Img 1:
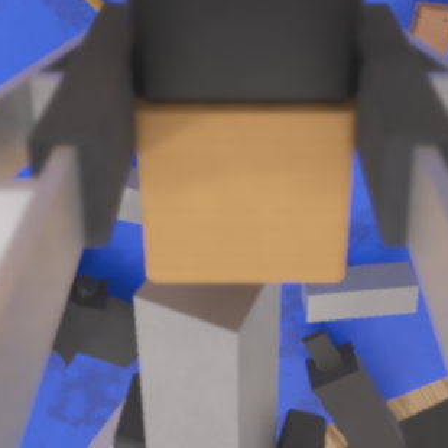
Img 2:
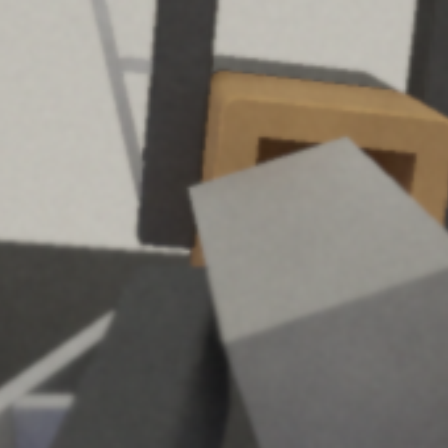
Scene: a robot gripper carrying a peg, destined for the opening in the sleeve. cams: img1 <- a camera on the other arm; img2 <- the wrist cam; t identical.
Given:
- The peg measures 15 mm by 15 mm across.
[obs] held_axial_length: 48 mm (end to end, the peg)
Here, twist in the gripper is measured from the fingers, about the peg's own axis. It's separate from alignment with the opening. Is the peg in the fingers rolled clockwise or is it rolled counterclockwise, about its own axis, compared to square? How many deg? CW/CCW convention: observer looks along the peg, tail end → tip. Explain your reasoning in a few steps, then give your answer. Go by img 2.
Across its tip, its midline runs from [214, 264] to [369, 213]
Square in the fingers, that would run from [210, 242] to [372, 235]
So it's rolled about 16° counterclockwise
Final answer: counterclockwise, 16°

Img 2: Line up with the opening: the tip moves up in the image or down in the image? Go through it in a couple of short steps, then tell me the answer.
Tip at [292, 238], opening at [329, 223]
Gap along the axis ≈ 9.7 mm
Pushed straight in, it lands at [281, 217]
Its miss has a component of 7.6 px up in the image
Scale that way ≈ 9.86 px/mm
Offset = 7.6 / 9.86 = 0.8 mm
Final answer: down

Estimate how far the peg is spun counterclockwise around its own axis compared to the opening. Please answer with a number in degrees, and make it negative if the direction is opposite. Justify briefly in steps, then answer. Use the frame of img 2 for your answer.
Across its tip, its midline runs from [214, 264] to [369, 213]
Matched to the opening, that would run from [211, 231] to [372, 246]
So it's rolled about 24° counterclockwise
Final answer: 24
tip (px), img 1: [210, 274]
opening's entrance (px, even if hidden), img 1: [245, 217]
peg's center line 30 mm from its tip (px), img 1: [214, 423]
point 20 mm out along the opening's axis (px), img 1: [245, 329]
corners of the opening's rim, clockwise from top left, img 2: [258, 136], [417, 153], [396, 306], [241, 293]
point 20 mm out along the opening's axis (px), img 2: [361, 271]
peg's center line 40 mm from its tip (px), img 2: [364, 373]
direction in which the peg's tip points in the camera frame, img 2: [-0.17, -0.25, 0.95]
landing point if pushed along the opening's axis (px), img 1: [208, 218]
